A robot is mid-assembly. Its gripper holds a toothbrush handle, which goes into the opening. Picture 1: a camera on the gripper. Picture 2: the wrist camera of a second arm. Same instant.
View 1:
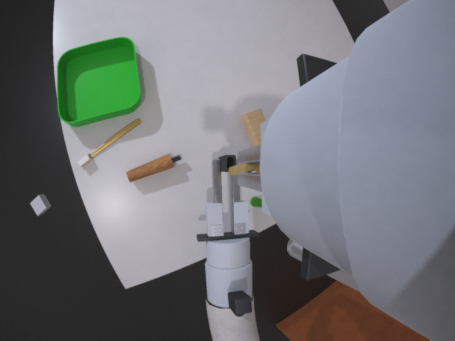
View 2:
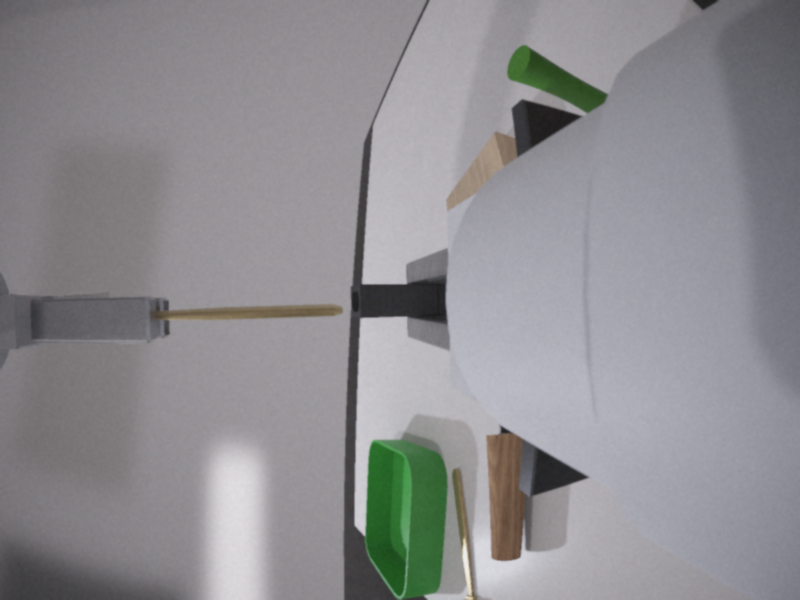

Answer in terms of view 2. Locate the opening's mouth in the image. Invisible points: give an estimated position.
[355, 301]
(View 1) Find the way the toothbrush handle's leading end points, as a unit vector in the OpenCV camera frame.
[-0.20, 0.04, 0.98]
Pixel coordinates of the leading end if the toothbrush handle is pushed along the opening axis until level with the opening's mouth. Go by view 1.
[228, 171]
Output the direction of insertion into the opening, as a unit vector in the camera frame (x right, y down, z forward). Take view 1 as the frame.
[-0.21, -0.01, 0.98]
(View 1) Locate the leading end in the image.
[229, 171]
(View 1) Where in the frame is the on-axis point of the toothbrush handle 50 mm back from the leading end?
[239, 169]
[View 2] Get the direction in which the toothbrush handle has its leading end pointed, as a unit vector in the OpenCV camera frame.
[0.96, -0.03, 0.27]
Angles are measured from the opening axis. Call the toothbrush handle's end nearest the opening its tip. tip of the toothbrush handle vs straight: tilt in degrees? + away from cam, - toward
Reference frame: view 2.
-3°
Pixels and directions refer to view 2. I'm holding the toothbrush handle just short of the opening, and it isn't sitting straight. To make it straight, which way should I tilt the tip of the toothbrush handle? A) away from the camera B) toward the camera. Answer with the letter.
A
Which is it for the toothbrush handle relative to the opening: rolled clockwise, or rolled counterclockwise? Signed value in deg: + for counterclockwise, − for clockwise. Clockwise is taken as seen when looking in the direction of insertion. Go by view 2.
-9
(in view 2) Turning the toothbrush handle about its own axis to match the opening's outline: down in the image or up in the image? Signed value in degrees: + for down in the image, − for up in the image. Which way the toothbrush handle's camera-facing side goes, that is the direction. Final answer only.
-9
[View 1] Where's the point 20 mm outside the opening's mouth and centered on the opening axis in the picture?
[234, 163]
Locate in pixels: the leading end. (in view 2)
[341, 309]
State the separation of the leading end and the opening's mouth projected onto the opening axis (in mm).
8.0 mm
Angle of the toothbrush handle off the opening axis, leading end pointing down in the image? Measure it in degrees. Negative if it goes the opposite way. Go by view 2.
-1
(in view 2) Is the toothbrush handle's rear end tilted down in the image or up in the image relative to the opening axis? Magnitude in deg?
Down, 1 degree
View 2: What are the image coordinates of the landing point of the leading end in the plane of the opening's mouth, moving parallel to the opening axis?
[360, 309]
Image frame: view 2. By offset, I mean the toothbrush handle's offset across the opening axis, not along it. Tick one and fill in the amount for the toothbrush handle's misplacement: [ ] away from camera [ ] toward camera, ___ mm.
Toward camera, 10.3 mm
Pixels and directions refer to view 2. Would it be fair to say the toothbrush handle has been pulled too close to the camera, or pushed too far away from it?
pulled
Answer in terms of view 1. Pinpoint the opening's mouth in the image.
[230, 163]
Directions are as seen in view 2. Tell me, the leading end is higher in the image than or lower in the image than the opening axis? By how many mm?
Lower, 3.5 mm
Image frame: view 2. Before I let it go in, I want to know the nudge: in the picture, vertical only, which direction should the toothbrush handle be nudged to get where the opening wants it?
Up
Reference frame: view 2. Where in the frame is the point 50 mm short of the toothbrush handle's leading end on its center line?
[225, 313]
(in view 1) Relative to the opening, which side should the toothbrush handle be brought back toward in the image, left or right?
Right
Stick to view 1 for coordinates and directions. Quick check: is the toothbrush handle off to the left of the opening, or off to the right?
It's off to the left.
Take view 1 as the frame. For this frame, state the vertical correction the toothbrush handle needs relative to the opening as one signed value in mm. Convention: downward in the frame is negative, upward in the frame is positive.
+10.4 mm
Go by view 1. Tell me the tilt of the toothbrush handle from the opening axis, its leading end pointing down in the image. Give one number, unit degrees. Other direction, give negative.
3
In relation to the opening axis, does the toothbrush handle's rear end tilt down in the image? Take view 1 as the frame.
No
